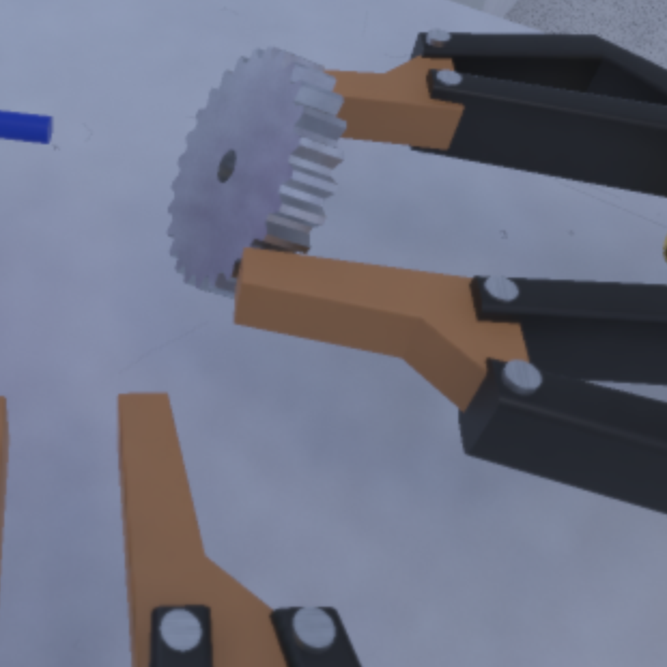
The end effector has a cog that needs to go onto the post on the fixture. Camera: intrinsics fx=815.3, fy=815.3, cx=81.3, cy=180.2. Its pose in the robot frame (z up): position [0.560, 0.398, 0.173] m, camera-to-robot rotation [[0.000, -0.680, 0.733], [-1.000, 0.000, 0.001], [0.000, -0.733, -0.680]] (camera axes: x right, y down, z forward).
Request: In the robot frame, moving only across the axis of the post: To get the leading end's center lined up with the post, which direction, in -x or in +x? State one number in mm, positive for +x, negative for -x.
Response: 3.7

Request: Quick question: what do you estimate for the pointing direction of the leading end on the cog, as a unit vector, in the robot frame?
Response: [-0.02, 0.92, 0.40]

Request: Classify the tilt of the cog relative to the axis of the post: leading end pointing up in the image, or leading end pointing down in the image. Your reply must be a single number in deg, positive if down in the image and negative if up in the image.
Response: -10.7

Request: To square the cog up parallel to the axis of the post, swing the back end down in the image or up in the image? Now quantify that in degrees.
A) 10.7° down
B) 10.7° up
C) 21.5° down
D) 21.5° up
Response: B

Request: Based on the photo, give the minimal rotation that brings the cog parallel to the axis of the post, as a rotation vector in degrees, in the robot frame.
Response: [-23, 4, -11]

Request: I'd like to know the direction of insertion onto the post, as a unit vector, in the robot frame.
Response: [0.18, 0.98, 0.00]

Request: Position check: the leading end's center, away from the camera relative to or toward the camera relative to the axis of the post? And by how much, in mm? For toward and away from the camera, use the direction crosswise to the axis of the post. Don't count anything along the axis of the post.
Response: Can't tell exactly from this view: probably between 10.0 mm toward and 0.0 mm. I'd look again from closer, or from another side.

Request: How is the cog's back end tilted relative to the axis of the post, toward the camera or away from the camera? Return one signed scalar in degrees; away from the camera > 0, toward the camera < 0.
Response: 24.0

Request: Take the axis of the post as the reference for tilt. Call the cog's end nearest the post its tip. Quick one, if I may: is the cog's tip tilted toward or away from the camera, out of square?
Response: Toward
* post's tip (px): (50, 130)
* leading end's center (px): (226, 166)
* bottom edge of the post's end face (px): (48, 144)
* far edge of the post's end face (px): (52, 130)
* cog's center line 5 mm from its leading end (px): (250, 174)
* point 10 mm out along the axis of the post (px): (102, 136)
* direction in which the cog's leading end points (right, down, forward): [-0.92, -0.28, -0.29]
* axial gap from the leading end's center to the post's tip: 33.6 mm
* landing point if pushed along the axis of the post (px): (45, 144)
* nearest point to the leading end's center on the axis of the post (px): (228, 151)
